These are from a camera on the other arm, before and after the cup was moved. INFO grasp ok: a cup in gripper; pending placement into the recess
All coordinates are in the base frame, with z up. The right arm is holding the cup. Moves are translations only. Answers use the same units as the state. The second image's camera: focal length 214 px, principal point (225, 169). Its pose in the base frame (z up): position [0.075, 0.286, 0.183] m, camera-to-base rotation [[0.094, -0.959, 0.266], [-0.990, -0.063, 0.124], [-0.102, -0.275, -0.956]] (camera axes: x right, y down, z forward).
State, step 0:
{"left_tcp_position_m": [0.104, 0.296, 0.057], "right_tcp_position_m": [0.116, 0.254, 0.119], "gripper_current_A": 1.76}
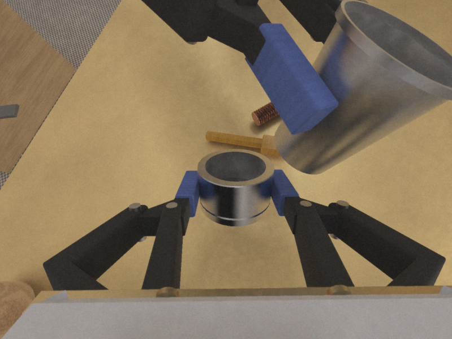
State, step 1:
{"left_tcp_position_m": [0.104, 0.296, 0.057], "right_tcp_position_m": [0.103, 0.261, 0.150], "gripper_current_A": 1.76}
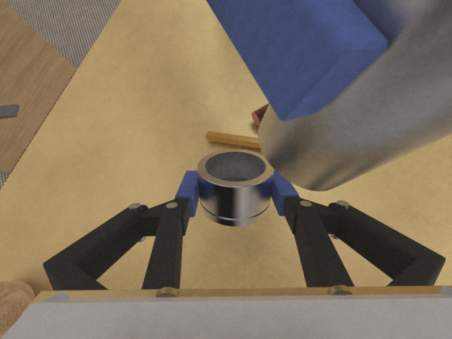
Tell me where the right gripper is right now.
[0.103, 0.261, 0.150]
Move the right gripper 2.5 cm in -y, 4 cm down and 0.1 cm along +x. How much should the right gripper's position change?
[0.001, -0.025, -0.040]
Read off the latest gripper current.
1.76 A
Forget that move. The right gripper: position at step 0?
[0.116, 0.254, 0.119]
